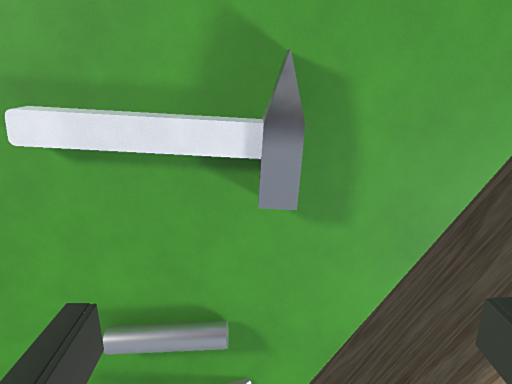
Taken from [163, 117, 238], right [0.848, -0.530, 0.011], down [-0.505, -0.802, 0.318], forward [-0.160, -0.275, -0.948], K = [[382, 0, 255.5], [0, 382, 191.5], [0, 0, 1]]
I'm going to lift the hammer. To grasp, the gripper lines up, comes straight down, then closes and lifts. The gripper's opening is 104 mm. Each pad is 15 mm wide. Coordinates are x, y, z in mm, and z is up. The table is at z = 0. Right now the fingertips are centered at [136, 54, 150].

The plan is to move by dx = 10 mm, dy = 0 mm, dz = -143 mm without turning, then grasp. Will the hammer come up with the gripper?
Yes

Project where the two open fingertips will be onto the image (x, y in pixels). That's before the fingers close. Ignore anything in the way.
[199, 170] and [365, 168]

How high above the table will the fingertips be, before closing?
7 mm

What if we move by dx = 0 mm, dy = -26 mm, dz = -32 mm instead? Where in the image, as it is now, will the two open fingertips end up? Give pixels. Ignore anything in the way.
[177, 318] and [455, 315]

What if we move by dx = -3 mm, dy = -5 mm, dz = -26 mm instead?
[130, 291] and [433, 287]

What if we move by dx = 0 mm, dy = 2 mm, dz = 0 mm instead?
[96, 321] and [476, 316]

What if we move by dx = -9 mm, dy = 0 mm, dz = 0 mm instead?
[75, 341] and [448, 335]

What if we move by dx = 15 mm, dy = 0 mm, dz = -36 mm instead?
[171, 241] and [461, 238]

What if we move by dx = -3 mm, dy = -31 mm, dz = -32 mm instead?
[179, 331] and [454, 327]
